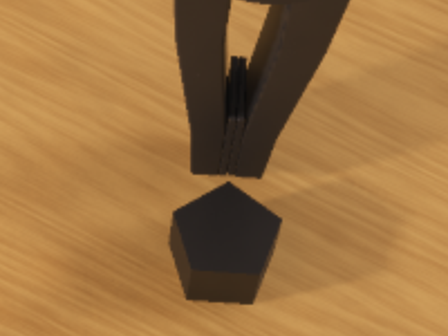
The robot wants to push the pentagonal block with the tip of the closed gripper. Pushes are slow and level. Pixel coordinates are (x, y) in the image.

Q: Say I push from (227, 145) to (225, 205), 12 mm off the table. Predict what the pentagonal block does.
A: It slides along with almost no turn.
